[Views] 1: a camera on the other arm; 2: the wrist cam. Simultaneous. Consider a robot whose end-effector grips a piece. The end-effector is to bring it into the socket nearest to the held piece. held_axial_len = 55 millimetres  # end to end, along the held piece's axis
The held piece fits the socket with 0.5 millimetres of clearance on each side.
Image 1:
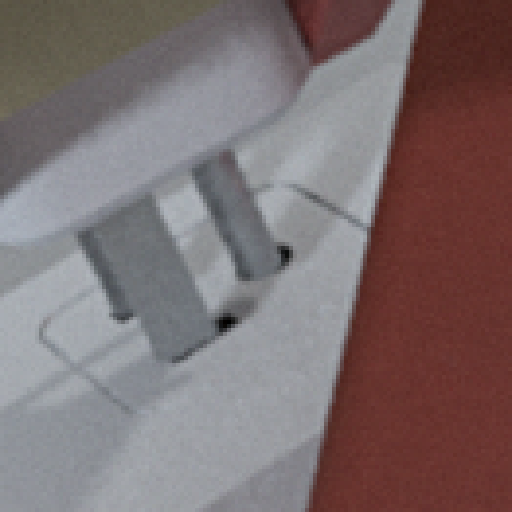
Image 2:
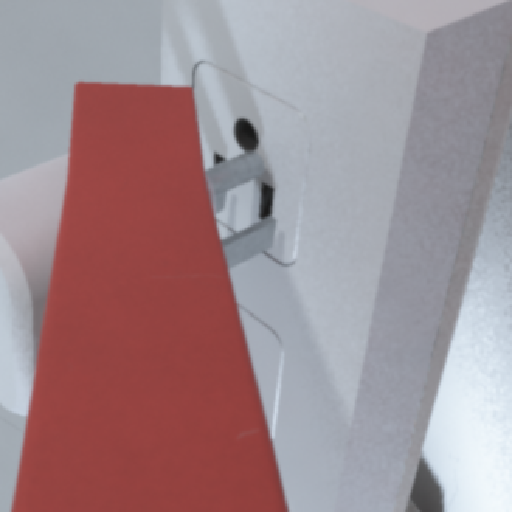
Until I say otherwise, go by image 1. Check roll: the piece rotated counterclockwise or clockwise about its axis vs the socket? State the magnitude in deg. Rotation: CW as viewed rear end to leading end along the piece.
Clockwise, 5.3 degrees
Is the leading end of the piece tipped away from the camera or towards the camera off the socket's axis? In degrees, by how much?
Away, 0.1 degrees
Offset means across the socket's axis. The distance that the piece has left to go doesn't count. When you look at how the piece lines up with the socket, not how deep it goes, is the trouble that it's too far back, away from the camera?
No
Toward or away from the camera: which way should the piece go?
Away from the camera
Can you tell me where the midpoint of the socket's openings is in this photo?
(216, 292)
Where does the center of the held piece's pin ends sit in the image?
(211, 299)
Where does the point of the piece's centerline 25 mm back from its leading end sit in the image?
(110, 87)
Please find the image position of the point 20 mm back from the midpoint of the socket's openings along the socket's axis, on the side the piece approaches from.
(139, 127)
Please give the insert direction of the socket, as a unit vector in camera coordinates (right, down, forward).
[0.29, 0.77, 0.56]
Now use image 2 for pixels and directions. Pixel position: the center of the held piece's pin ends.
(252, 189)
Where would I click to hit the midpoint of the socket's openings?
(243, 164)
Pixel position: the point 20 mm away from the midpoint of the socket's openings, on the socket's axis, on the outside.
(156, 202)
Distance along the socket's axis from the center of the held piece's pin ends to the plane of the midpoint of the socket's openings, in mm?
2.2 mm
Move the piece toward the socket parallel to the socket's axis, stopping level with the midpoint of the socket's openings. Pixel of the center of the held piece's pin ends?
(261, 185)
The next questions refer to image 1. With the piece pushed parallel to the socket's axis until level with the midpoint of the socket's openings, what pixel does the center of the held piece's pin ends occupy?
(219, 317)
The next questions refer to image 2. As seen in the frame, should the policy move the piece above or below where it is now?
Above
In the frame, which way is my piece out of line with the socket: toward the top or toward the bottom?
bottom
